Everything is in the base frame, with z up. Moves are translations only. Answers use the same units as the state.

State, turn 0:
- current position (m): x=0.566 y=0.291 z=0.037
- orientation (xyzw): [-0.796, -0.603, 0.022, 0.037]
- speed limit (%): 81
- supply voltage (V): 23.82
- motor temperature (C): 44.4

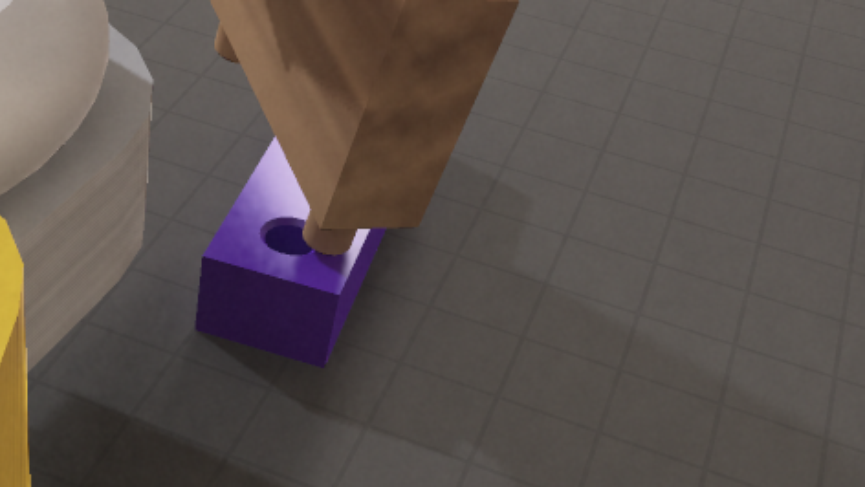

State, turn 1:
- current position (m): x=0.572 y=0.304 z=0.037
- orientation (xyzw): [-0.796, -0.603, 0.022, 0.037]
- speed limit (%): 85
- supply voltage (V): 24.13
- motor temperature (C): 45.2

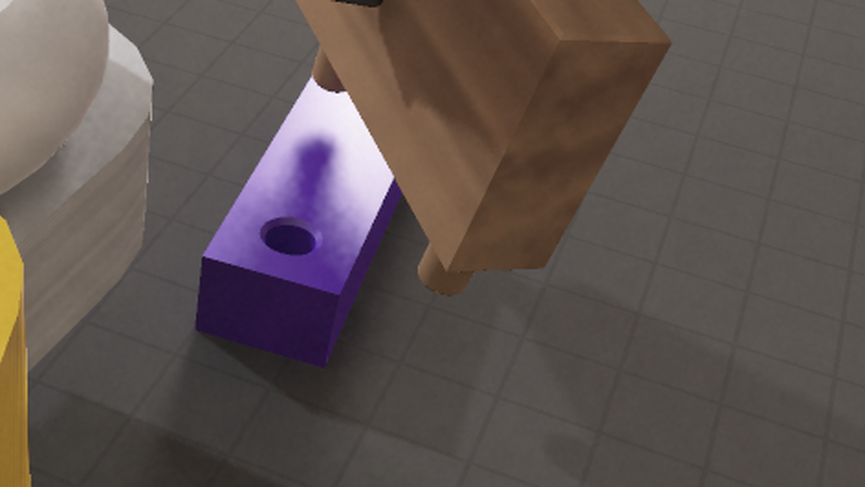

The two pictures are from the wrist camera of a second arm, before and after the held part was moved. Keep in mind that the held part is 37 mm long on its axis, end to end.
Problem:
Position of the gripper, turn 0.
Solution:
x=0.566 y=0.291 z=0.037
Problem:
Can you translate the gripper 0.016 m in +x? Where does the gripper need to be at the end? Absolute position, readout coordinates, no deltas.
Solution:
x=0.588 y=0.304 z=0.037
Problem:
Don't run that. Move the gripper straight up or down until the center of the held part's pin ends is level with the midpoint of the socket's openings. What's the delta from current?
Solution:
x=0.000 y=0.000 z=-0.002
